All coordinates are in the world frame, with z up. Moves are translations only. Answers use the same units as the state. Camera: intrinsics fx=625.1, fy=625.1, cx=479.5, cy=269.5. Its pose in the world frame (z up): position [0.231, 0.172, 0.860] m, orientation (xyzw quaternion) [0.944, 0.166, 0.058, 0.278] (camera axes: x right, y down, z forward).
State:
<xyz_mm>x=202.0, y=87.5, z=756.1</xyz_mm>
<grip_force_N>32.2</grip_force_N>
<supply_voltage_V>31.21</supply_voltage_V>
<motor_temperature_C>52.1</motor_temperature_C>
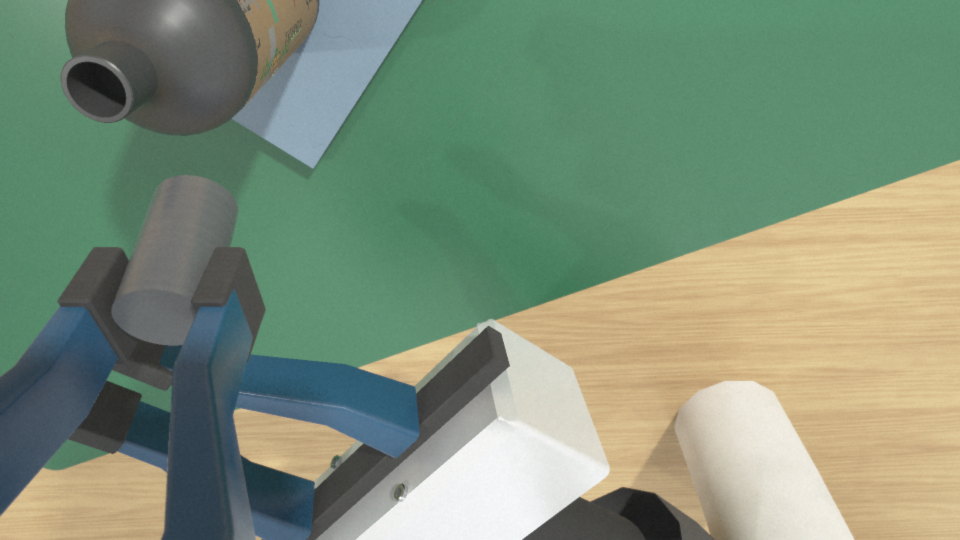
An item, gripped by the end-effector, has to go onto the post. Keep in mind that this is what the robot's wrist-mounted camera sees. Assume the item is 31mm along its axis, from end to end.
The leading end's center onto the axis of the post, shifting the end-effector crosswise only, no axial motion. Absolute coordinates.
x=179.9, y=105.0, z=756.1
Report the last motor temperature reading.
52.1 C
